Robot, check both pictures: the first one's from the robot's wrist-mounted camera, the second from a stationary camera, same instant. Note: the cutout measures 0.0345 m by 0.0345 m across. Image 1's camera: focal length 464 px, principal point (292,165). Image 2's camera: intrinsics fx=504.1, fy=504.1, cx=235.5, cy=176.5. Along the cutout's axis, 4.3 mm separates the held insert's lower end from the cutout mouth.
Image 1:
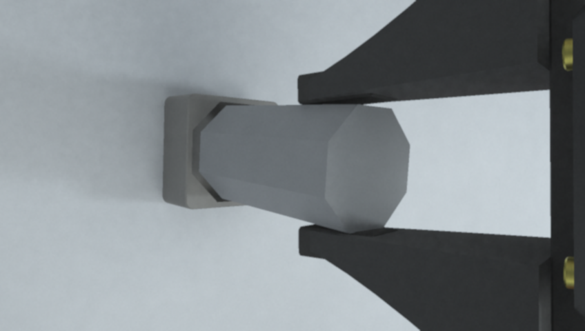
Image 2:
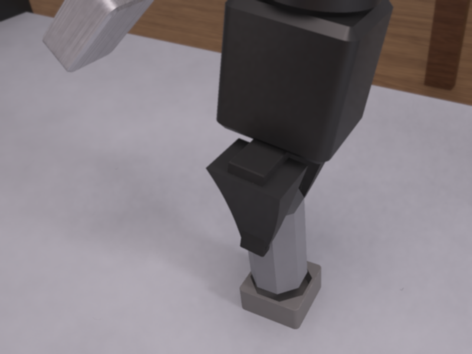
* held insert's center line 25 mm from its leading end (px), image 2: (276,242)
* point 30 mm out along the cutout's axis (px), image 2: (278,241)
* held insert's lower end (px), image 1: (240,152)
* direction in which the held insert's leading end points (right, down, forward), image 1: [-0.65, -0.09, 0.76]
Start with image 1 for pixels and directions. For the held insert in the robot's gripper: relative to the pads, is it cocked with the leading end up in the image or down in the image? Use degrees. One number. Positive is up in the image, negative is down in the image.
6
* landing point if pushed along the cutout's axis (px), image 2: (279,276)
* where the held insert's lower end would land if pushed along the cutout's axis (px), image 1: (233,152)
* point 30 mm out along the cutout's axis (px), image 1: (291,156)
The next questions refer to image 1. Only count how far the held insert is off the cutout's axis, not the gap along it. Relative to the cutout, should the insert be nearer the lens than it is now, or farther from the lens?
Farther
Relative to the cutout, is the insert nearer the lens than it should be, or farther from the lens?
Nearer
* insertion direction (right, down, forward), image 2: [0.09, 0.80, 0.59]
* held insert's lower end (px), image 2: (278,271)
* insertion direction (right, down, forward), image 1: [-0.65, -0.06, 0.76]
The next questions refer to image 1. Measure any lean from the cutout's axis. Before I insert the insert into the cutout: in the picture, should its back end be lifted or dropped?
Lifted
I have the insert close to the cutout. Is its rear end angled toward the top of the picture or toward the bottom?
Bottom
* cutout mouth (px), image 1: (236,152)
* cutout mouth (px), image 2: (280,277)
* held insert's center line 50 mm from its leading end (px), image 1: (347,166)
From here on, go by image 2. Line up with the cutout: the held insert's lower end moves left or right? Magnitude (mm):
right, 1.0 mm
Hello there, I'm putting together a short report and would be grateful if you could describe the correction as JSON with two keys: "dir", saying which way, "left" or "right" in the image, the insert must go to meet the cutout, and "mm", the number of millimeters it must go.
{"dir": "right", "mm": 1.0}
